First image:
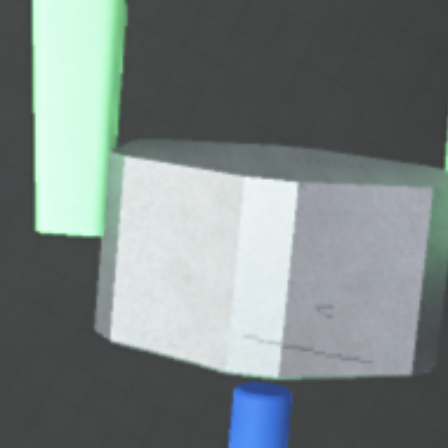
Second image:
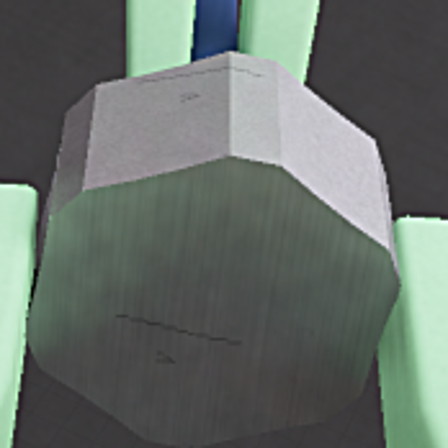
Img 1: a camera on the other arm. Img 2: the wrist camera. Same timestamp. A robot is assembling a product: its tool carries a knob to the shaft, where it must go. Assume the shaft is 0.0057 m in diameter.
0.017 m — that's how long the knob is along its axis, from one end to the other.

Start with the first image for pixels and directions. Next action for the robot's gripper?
It's lined up and straight, so push it straight on.
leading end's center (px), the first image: (268, 336)
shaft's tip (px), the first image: (263, 389)
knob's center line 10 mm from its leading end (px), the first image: (278, 234)
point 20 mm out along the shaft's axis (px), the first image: (282, 185)
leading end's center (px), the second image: (211, 196)
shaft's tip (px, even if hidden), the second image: (212, 165)
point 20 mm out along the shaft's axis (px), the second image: (211, 294)
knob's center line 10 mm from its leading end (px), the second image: (210, 260)
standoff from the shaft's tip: 5.2 mm
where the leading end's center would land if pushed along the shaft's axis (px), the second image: (212, 165)
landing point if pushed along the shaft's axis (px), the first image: (263, 389)
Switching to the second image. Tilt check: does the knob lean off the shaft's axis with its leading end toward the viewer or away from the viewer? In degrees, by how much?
0.1 degrees away
